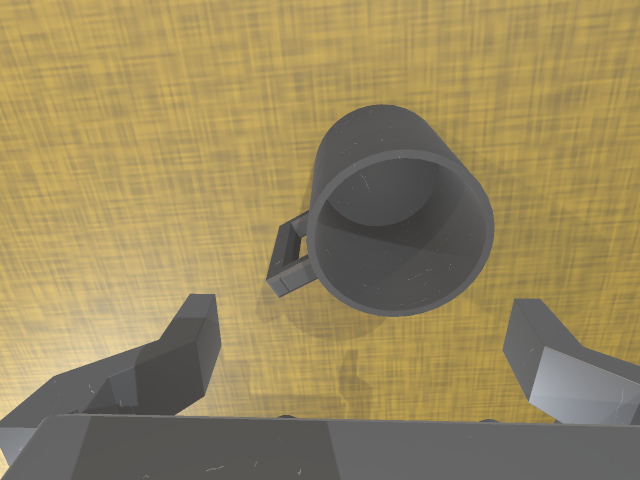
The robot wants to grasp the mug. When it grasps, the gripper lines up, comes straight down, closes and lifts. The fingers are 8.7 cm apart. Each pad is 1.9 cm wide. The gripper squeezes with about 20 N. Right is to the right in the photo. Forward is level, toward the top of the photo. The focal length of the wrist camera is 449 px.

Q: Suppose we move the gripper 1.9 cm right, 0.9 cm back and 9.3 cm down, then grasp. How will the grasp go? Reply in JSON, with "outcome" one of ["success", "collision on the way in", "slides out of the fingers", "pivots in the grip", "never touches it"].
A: {"outcome": "success"}

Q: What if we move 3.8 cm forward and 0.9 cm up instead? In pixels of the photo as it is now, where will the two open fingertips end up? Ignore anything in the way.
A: (194, 218) and (550, 222)

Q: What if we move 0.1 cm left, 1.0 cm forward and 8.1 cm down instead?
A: (255, 193) and (447, 194)

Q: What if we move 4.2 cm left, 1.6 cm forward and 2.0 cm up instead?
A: (28, 312) and (376, 318)

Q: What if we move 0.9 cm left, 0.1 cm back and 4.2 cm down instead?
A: (221, 256) and (445, 259)

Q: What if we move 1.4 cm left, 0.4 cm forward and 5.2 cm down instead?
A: (211, 233) and (428, 236)

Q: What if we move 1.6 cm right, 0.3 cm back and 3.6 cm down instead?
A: (283, 269) and (516, 272)
